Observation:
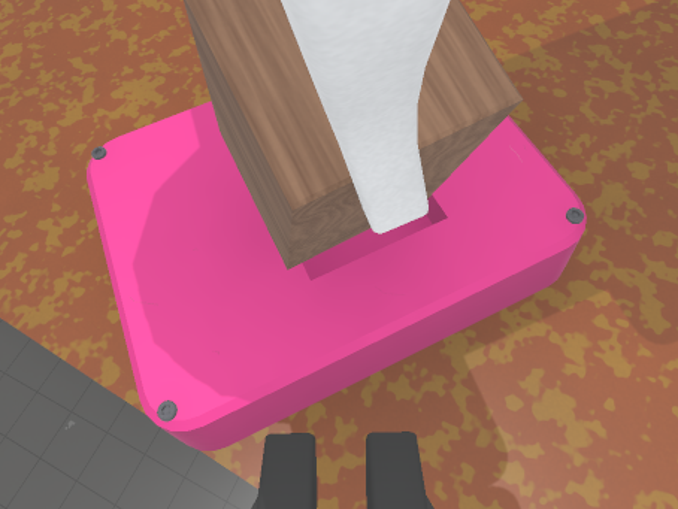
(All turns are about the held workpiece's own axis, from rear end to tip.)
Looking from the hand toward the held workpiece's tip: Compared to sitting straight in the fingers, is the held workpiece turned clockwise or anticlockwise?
anticlockwise
